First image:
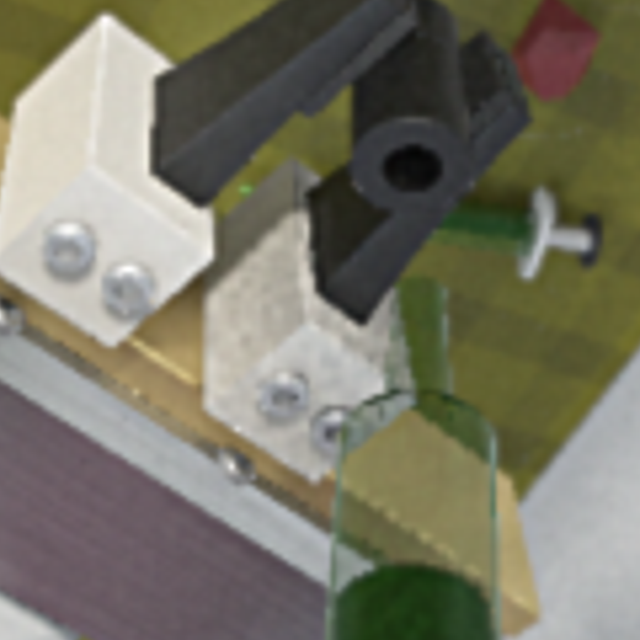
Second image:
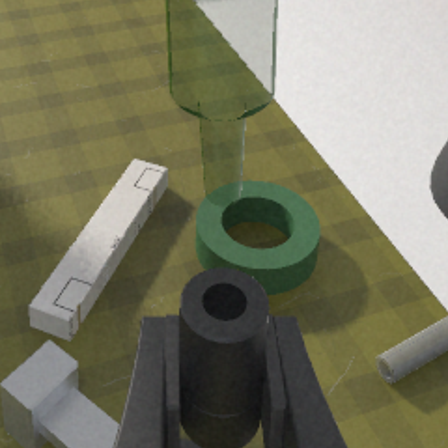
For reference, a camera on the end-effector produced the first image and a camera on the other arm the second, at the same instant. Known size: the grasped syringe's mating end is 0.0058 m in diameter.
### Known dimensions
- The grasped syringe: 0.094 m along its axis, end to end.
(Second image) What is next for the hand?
Swing the grasped syringe's back end 3° away from the camera, pivoting on its tip. Shift the grasped syringe 1 mm right and 1 mm towards the camera. Then slide it straight in.
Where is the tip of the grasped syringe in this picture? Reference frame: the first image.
(419, 294)
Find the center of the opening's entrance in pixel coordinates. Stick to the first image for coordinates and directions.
(412, 169)
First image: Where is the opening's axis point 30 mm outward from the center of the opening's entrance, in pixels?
(426, 392)
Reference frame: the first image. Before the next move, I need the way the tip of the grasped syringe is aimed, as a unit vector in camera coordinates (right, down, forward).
[0.08, -0.57, 0.82]
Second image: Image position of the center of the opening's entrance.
(224, 301)
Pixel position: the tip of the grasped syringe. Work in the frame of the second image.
(222, 192)
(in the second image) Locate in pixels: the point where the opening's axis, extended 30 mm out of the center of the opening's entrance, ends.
(232, 128)
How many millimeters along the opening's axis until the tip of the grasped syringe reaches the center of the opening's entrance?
19 mm
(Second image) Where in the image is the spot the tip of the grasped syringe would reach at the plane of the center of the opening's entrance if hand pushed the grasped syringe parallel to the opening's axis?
(218, 297)
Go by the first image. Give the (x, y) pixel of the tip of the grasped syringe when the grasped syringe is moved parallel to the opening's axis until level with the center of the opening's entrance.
(411, 161)
